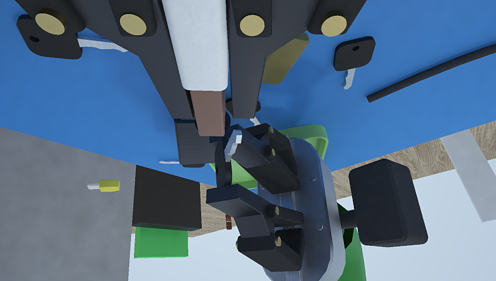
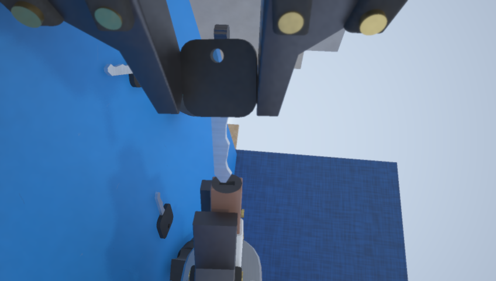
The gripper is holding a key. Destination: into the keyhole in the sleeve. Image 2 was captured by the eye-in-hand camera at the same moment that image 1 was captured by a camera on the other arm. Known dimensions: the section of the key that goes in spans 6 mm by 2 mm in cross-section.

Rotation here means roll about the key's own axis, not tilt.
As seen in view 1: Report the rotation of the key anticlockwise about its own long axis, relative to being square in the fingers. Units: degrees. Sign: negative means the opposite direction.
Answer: +7
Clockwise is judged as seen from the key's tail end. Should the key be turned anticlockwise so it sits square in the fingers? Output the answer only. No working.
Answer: yes
